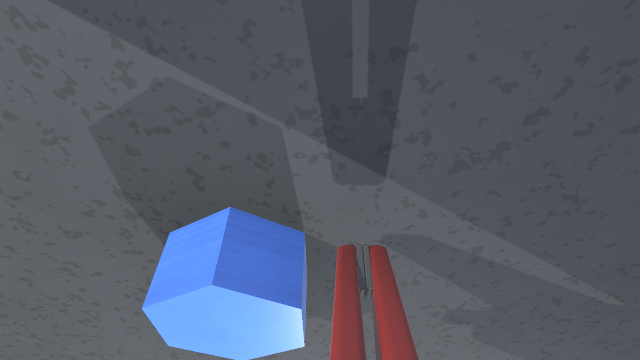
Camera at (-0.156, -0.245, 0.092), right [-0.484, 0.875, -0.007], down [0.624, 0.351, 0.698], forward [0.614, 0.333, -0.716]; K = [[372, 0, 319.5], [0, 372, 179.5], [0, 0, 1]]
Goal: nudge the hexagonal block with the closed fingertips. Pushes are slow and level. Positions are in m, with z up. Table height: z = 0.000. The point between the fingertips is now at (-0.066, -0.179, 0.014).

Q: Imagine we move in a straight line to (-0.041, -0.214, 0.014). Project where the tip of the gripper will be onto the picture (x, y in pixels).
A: (243, 256)

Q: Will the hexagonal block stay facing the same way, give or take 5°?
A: No

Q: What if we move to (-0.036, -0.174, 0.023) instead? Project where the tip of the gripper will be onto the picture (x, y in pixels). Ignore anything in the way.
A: (331, 311)

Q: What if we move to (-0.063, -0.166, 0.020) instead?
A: (388, 279)

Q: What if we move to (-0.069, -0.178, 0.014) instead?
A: (367, 245)

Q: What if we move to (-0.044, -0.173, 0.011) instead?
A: (343, 276)

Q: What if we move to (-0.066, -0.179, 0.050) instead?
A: (370, 353)

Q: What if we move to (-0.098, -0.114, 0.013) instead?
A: (559, 254)
